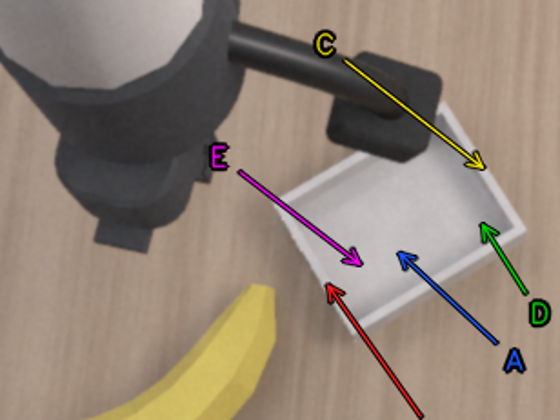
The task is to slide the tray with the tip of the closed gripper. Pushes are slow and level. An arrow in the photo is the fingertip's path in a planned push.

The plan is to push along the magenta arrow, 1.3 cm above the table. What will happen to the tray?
It slides, and turns counterclockwise by about 35° (seen from above).
